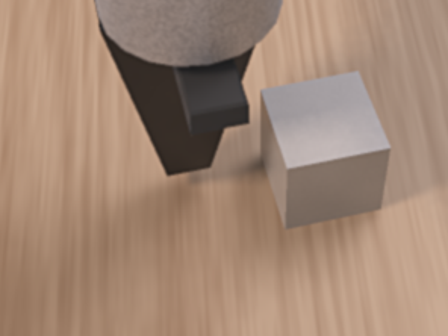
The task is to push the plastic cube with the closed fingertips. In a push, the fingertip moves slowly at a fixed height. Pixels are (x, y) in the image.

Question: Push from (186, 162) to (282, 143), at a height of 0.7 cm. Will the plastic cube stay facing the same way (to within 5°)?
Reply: No.

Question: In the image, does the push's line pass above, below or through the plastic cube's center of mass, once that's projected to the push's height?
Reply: Above it

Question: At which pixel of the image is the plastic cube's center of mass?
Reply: (321, 150)
